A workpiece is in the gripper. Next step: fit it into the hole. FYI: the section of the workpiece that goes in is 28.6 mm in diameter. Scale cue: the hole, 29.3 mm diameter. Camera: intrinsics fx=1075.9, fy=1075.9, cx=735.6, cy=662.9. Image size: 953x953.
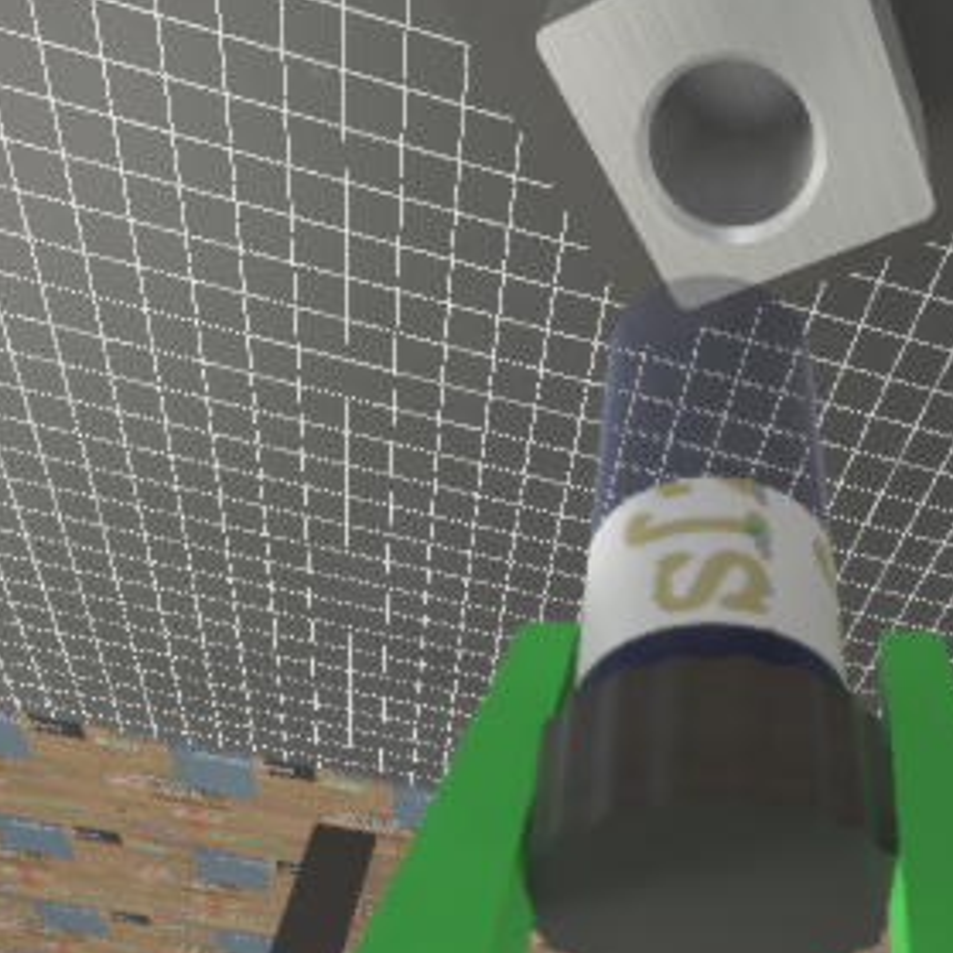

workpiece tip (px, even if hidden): (710, 363)
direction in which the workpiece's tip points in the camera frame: [-0.02, -0.76, 0.65]
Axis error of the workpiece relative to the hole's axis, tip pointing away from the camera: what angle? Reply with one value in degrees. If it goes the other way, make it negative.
1
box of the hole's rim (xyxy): [647, 64, 815, 233]
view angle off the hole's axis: 25°
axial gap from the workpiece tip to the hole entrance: 57.3 mm
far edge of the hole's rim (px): (721, 232)
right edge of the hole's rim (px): (813, 165)
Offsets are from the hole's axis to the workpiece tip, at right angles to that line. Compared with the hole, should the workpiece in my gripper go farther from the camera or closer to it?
It should go closer to the camera.
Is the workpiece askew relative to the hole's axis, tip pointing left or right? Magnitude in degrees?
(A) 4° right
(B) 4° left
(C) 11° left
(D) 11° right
B
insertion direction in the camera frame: [0.05, -0.77, 0.63]
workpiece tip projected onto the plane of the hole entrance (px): (732, 169)
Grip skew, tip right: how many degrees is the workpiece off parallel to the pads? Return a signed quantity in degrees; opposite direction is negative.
-4
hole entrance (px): (730, 153)
